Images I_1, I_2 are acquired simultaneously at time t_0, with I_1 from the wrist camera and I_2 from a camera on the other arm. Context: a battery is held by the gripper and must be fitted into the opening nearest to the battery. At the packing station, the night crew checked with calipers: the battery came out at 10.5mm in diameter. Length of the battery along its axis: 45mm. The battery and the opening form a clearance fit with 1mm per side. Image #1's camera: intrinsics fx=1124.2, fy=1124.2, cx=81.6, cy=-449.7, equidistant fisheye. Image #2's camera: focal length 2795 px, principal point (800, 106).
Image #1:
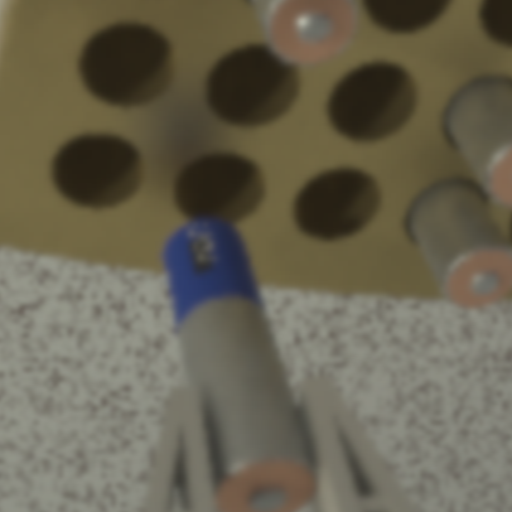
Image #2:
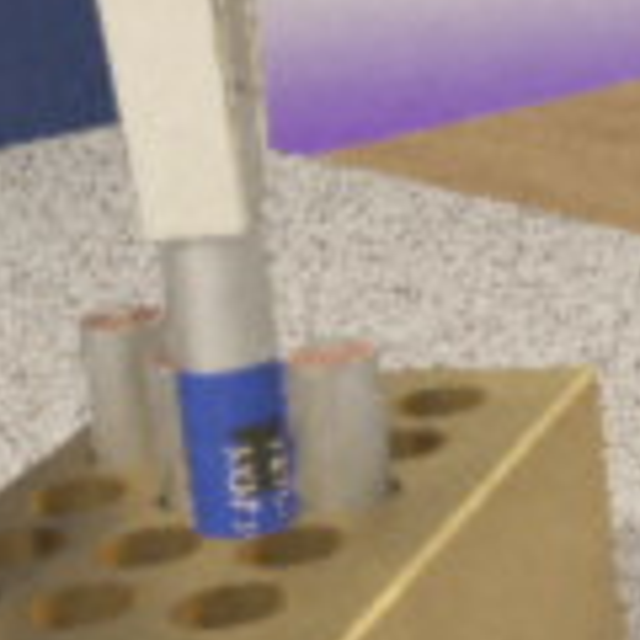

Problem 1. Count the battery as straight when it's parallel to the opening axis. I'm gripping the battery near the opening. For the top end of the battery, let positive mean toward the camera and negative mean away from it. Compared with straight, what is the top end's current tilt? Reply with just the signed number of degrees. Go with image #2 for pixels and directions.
-2

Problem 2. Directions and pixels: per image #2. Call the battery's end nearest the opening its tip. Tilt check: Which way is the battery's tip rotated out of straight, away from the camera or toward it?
The tip is rotated 2° toward the camera.

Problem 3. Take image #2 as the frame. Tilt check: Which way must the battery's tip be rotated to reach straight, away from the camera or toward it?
The tip must be rotated 2° away from the camera.

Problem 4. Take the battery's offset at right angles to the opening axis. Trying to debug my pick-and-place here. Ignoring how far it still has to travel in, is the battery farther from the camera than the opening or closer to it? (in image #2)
Closer

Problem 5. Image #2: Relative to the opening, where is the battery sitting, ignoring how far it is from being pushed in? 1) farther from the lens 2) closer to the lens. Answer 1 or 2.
2

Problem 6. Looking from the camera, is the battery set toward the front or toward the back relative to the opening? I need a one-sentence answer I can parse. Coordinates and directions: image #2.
It is set toward the front.

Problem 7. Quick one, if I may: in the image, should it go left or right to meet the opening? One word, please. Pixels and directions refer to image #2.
left
